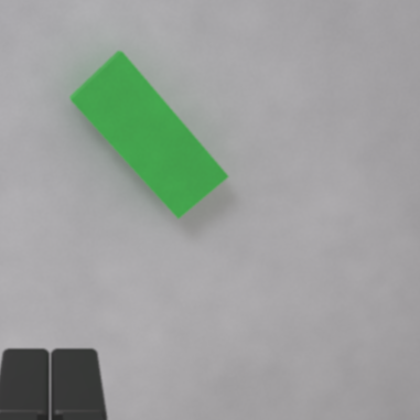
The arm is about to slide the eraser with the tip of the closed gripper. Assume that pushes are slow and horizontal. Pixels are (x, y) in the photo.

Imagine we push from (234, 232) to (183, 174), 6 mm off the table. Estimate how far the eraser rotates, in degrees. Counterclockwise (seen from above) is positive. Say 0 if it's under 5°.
0
